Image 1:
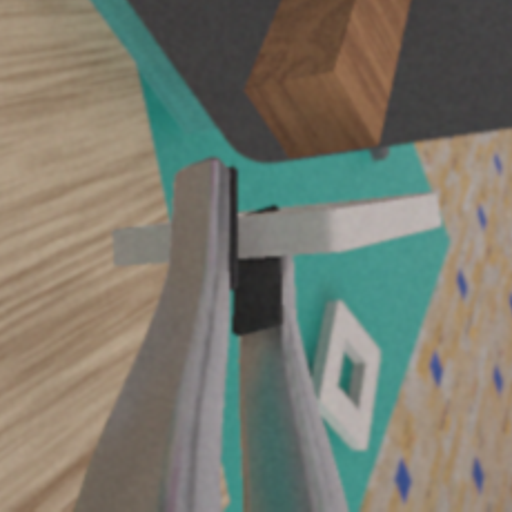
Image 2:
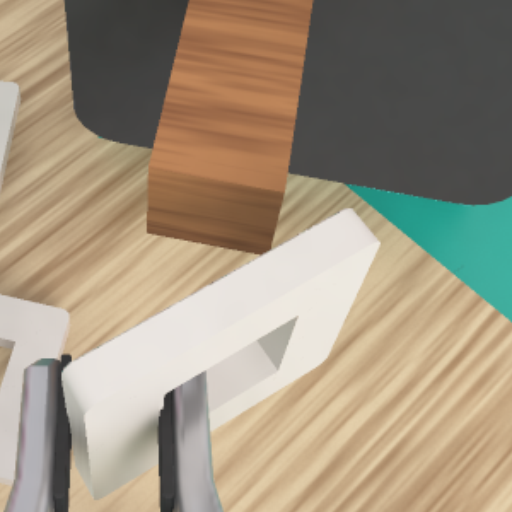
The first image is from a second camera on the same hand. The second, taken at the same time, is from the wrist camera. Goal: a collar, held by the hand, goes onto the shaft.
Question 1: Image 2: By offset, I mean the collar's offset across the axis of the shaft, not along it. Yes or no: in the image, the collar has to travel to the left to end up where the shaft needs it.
Yes

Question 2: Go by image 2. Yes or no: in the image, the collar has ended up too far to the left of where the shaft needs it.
No

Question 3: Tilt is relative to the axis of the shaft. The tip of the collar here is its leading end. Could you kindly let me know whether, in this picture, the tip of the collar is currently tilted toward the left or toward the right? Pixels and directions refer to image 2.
The tip is tilted toward the left.

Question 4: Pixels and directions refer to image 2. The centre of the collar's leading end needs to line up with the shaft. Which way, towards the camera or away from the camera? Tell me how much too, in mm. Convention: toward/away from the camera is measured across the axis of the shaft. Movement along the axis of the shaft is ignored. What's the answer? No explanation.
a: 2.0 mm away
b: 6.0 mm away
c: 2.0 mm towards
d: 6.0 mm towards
c

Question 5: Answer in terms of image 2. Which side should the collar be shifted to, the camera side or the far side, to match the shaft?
The camera side, 2.0 mm.

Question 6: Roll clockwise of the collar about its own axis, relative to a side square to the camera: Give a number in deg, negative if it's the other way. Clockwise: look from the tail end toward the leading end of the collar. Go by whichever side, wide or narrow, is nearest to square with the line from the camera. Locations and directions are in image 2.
+15
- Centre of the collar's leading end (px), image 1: [280, 210]
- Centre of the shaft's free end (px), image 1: [310, 117]
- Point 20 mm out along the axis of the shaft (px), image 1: [285, 197]
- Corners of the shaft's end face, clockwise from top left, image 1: [243, 89], [334, 71], [378, 145], [290, 158]
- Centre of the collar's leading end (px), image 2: [202, 346]
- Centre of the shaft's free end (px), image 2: [211, 214]
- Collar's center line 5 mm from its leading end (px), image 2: [222, 375]
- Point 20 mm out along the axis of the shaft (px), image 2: [188, 334]
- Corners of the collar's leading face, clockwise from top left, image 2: [58, 367], [354, 201], [303, 331], [75, 468]
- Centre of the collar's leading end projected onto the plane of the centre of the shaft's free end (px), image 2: [225, 223]
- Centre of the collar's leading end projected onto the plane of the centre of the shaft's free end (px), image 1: [306, 127]

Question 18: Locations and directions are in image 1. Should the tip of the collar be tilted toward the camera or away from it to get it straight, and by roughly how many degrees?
Away from the camera, 36°

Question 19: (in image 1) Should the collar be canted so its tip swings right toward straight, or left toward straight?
Right
